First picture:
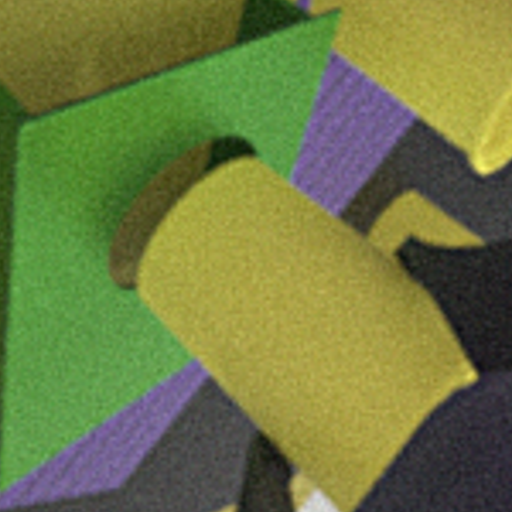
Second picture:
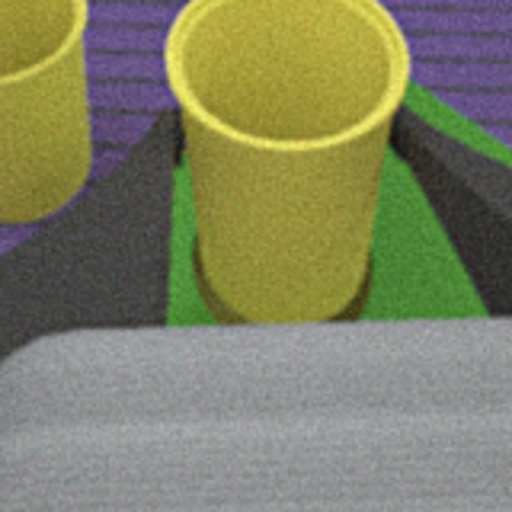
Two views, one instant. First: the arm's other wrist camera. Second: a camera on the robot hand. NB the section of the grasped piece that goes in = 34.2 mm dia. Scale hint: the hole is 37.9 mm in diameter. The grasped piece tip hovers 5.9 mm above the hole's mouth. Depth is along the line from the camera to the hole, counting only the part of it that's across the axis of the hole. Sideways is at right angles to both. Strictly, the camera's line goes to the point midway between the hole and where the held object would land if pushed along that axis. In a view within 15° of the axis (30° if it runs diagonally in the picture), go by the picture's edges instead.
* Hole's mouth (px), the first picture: (187, 214)
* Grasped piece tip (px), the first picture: (207, 232)
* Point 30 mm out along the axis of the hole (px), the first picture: (294, 319)
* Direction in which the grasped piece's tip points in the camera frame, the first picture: [-0.72, -0.50, 0.49]
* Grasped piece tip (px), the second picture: (282, 240)
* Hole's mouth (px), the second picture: (281, 256)
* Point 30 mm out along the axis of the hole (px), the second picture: (289, 165)
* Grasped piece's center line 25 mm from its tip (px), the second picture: (283, 161)
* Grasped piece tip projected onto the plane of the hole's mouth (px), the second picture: (281, 257)
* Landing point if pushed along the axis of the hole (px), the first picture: (187, 213)
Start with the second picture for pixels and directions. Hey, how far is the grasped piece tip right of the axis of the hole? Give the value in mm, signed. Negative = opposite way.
-0.1
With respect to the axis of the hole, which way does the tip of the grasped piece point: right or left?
Right
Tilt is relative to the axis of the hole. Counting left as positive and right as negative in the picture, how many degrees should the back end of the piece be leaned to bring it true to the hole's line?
-2.3°
